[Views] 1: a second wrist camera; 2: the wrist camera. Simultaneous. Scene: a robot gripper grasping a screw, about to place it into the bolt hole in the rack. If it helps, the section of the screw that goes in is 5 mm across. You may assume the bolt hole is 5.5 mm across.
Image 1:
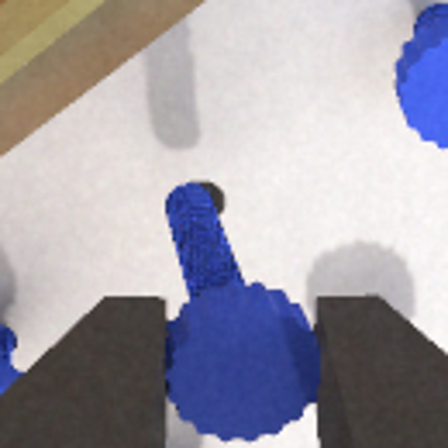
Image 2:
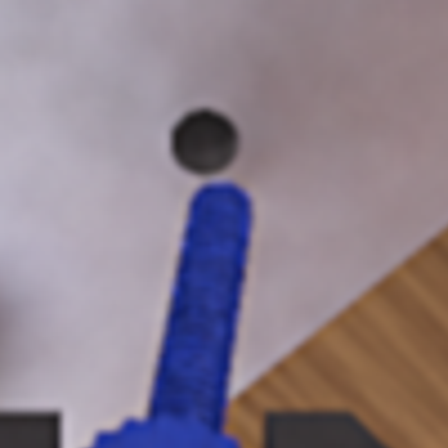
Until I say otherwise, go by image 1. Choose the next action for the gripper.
Swing the screw's rear end 8° left and 12° away from the camera, pivoting on its tip. Move the screw 1 mm right and 3 mm away from the camera. Then push it straight in.

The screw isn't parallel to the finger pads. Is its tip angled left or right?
left
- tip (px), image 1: (188, 204)
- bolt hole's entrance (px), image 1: (200, 201)
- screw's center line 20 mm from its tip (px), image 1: (217, 292)
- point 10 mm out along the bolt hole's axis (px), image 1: (198, 258)
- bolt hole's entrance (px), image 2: (204, 142)
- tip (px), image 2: (222, 207)
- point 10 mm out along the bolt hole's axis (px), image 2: (210, 188)
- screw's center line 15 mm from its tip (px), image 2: (199, 334)
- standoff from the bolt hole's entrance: 5 mm
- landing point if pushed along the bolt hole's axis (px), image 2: (218, 182)
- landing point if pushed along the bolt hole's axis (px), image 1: (189, 176)
